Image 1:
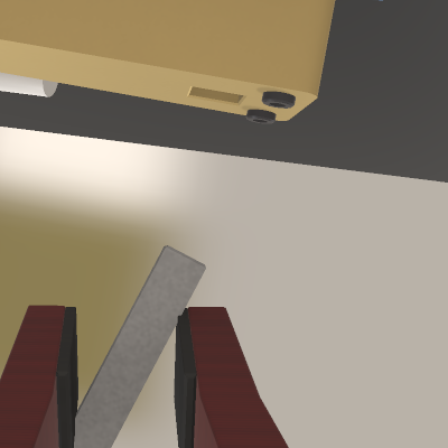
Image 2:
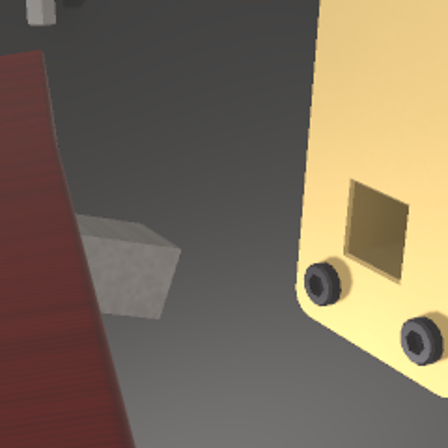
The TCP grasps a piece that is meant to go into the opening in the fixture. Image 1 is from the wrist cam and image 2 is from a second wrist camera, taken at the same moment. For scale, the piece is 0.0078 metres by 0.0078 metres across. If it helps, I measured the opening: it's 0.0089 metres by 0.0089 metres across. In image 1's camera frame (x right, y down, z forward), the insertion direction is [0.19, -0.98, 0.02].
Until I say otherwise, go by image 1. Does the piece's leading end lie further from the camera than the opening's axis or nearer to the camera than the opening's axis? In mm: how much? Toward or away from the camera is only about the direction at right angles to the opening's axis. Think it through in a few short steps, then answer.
Image 1: leading end at (185, 254), opening at (215, 96)
Image 2: leading end at (153, 271), opening at (374, 230)
Let g be the gap along the axis, d the offset away from image 1's camera, and s the offset to the right in image 1
s ≈ -0.1 mm
In image 1 it looks 28.0 mm out along the axis: 0.98 g + 0.2 d = 28.0
In image 2 it looks 22.7 mm out along the axis: 0.77 g + 0.58 d + 0.25 s = 22.7
Solving: g = 28.2 mm, d = 1.7 mm
Answer: further, 1.7 mm
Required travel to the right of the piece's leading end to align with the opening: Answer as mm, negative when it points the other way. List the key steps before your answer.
Leading end at (185, 254), opening at (215, 96)
Gap along the axis ≈ 28.3 mm
Pushed straight in, it lands at (214, 98)
Its miss has a component of 0.5 px to the left
Scale that way ≈ 5.73 px/mm
Offset = 0.5 / 5.73 = 0.1 mm
Answer: 0.1
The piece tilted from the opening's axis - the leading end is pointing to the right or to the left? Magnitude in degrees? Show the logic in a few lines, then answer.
Leading end at (185, 254)
30 mm back along its center line: (106, 404)
If it were straight, that would be at (154, 422)
The difference has a component of 50.4 px to the left
At about 5.7 px/mm, that's 50.4 / 5.7 = 8.8 mm
Its rear end leans asin(8.8 / 30) = 17° that way, so its leading end points to the right
Answer: right, 17 deg
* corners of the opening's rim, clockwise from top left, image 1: (192, 87), (244, 96), (237, 105), (188, 96)
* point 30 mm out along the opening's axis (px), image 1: (184, 264)
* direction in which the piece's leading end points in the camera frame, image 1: [0.47, -0.88, -0.02]
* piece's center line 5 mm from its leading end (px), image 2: (114, 265)
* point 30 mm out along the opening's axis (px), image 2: (147, 278)
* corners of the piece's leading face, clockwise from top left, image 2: (146, 229), (181, 252), (161, 313), (127, 289)
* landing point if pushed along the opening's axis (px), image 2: (366, 226)
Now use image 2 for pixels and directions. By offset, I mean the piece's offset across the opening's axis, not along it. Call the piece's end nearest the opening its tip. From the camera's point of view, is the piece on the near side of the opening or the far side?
The far side.
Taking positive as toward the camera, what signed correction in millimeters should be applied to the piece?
+1.3 mm
